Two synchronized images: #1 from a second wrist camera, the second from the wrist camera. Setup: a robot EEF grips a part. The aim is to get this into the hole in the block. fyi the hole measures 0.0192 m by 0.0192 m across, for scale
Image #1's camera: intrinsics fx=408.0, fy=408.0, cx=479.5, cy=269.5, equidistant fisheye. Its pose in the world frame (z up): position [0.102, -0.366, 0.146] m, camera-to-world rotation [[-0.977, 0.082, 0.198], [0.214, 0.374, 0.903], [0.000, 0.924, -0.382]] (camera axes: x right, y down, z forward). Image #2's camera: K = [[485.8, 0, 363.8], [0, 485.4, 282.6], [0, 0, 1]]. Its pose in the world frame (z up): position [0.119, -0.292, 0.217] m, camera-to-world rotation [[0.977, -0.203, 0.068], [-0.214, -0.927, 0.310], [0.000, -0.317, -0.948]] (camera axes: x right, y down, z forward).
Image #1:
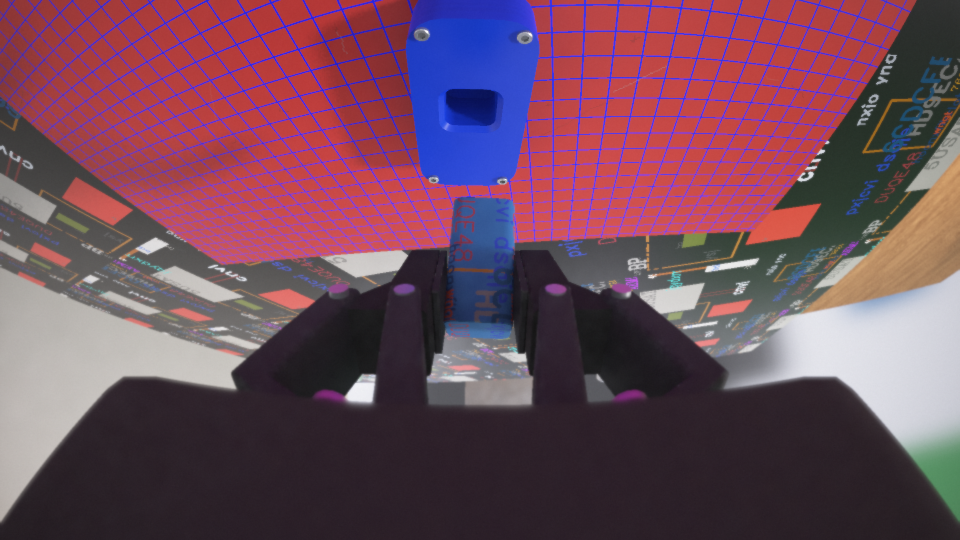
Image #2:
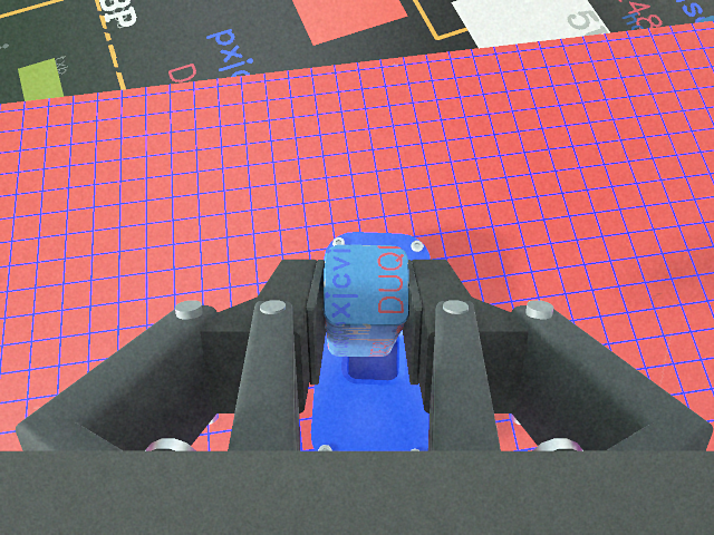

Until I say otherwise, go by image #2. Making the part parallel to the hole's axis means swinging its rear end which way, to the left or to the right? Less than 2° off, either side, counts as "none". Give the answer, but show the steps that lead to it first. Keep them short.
Leading end at (359, 325)
30 mm back along its center line: (365, 293)
If it were straight, that would be at (358, 293)
The difference has a component of 6.3 px to the right
At about 4.43 px/mm, that's 6.3 / 4.43 = 1.4 mm
Its rear end leans asin(1.4 / 30) = 3° that way, so its leading end points to the left
Final answer: Left
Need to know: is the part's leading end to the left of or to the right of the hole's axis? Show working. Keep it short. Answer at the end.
Leading end at (359, 325), hole at (373, 352)
Gap along the axis ≈ 43.4 mm
Pushed straight in, it lands at (360, 352)
Its miss has a component of 12.7 px to the left
Scale that way ≈ 2.71 px/mm
Offset = 12.7 / 2.71 = 4.7 mm
Final answer: Left
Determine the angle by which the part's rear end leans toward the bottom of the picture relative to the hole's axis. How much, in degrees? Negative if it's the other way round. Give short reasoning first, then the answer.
Leading end at (359, 325)
30 mm back along its center line: (365, 293)
If it were straight, that would be at (358, 293)
The difference has a component of 0.2 px toward the top of the picture
At about 4.23 px/mm, that's 0.2 / 4.23 = 0.0 mm
Its rear end leans asin(0.0 / 30) = 0° that way
Final answer: 0
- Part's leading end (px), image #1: (483, 212)
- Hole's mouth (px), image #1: (470, 111)
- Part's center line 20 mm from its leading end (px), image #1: (480, 273)
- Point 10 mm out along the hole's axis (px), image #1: (470, 131)
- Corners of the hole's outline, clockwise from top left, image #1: (443, 92), (498, 93), (494, 129), (444, 128)
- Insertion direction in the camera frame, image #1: [0.00, -0.92, 0.38]
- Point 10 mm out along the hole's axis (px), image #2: (374, 347)
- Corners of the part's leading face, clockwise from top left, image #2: (328, 294), (391, 295), (392, 357), (327, 356)
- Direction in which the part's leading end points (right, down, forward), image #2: [-0.05, 0.32, 0.95]
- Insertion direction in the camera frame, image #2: [0.00, 0.32, 0.95]
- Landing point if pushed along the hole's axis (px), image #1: (483, 111)
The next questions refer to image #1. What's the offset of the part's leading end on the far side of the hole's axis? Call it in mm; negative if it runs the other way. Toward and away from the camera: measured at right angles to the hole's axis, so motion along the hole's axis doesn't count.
-0.1
